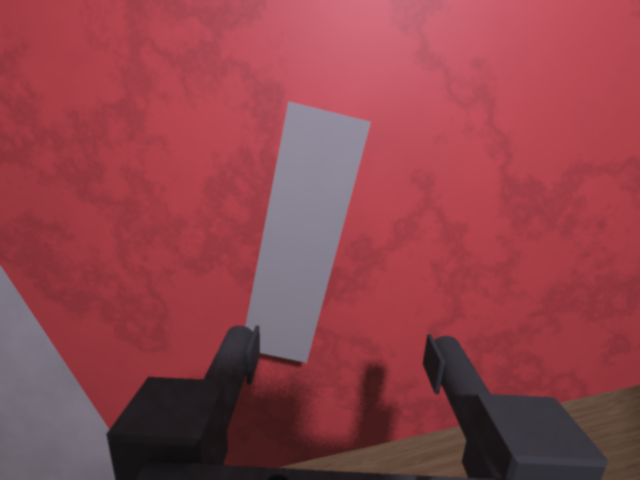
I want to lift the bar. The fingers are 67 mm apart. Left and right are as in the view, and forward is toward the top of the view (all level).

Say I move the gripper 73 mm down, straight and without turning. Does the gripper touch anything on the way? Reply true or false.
true
